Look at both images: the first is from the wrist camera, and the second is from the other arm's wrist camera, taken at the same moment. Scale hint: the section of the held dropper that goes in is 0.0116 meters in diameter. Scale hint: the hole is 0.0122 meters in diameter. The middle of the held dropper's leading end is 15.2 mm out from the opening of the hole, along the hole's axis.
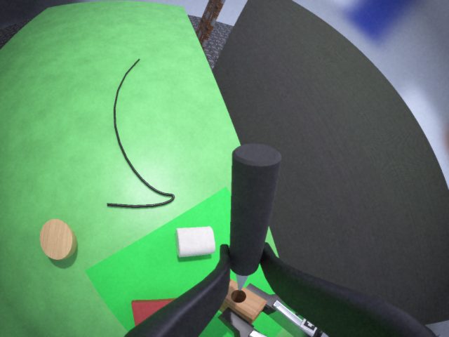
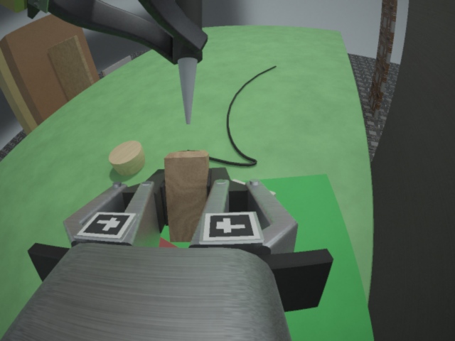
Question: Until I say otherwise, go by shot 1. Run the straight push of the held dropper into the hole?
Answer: Yes. It's lined up and straight, so guide it straight in.
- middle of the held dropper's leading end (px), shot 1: [239, 289]
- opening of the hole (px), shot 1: [238, 296]
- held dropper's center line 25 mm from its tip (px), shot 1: [242, 274]
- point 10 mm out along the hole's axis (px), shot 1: [239, 291]
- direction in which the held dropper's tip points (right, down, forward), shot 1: [0.00, 0.87, 0.49]
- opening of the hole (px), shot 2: [189, 151]
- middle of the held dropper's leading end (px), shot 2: [188, 124]
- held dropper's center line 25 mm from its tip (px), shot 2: [187, 81]
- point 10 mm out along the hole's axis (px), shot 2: [188, 133]
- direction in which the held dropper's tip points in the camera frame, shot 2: [0.03, 0.99, 0.12]
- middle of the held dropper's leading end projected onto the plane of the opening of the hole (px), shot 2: [189, 151]
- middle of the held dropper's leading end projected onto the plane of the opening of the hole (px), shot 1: [238, 296]
